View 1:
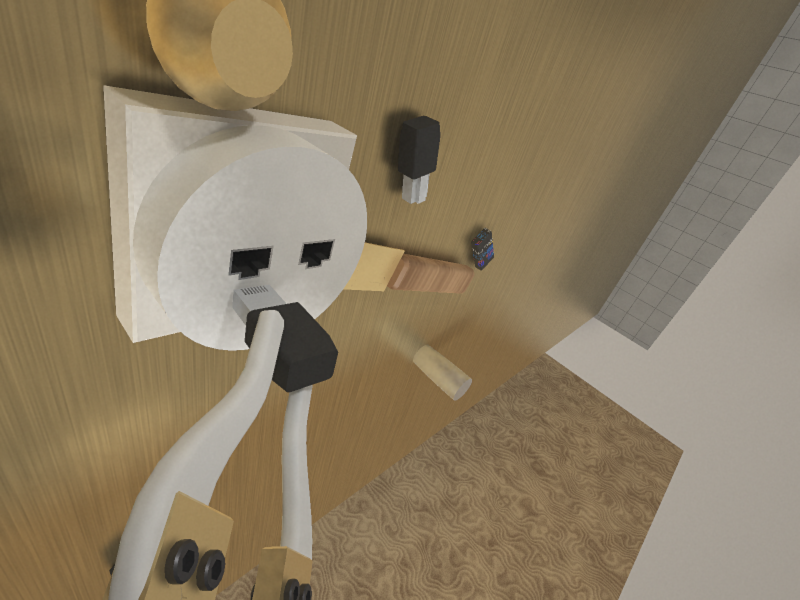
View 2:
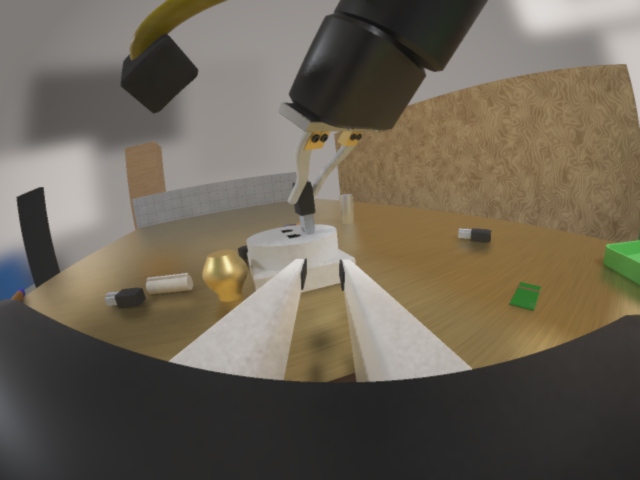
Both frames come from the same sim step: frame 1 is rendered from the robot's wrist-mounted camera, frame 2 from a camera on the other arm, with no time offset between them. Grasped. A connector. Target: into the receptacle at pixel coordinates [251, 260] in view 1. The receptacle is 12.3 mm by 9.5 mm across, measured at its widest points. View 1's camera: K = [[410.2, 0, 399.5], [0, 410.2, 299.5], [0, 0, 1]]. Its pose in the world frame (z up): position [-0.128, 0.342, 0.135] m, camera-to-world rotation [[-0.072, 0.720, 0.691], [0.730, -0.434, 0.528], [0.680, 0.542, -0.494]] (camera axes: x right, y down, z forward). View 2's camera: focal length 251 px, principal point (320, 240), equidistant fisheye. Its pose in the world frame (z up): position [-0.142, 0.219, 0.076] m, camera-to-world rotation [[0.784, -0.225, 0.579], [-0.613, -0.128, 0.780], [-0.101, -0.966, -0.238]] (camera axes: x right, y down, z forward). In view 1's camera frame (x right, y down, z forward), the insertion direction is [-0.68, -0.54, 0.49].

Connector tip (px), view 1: (250, 295)
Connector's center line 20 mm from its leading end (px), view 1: (280, 331)
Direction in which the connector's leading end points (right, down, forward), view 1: [-0.63, -0.52, 0.57]
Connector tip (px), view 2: (307, 231)
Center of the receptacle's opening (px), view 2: (292, 236)
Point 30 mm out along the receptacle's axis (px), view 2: (287, 197)
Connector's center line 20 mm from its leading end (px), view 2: (304, 206)
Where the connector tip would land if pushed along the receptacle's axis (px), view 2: (307, 233)
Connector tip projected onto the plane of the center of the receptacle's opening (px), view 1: (248, 293)
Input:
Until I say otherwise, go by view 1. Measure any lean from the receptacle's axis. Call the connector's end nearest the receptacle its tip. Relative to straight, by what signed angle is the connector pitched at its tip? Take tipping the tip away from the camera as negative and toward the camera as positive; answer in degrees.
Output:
-5°
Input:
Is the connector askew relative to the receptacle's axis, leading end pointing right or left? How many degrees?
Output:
Right, 2°
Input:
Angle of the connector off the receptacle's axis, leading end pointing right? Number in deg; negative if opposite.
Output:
+2
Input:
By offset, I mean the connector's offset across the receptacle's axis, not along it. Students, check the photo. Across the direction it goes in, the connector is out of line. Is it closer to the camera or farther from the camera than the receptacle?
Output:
Farther
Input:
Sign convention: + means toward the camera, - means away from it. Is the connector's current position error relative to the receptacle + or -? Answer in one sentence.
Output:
The error is -.
